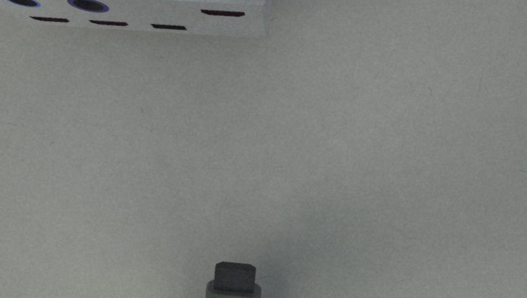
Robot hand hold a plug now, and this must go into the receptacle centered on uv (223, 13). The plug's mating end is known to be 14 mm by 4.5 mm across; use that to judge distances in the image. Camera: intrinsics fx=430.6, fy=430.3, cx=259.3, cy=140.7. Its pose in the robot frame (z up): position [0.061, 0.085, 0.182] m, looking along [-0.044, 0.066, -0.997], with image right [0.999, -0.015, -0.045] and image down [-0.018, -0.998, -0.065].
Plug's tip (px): (235, 266)
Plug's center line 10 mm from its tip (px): (233, 290)
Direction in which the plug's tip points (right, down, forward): [0.09, -0.95, -0.30]
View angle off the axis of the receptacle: 70 degrees
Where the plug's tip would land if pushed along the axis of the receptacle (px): (254, 29)

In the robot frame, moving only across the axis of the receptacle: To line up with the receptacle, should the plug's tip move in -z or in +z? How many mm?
+z, 14 mm

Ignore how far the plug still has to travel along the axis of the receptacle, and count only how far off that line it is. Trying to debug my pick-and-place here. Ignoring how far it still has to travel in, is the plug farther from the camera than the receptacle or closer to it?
Farther

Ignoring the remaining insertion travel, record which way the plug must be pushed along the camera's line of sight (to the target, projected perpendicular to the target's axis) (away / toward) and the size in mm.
Toward, 13 mm

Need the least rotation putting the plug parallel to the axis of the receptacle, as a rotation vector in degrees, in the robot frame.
[-21, 2, 2]

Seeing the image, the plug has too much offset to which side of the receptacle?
The right

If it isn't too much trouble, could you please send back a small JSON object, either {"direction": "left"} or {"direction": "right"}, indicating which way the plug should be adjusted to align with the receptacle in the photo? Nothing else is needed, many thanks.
{"direction": "left"}

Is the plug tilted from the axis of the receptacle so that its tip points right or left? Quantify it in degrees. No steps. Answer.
0 degrees

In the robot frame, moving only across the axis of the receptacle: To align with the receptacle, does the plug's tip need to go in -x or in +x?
-x

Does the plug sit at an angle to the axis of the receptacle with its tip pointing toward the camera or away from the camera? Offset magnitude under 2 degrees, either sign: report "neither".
Toward

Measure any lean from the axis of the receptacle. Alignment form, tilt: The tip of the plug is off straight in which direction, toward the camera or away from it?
The tip is off straight by 21° toward the camera.
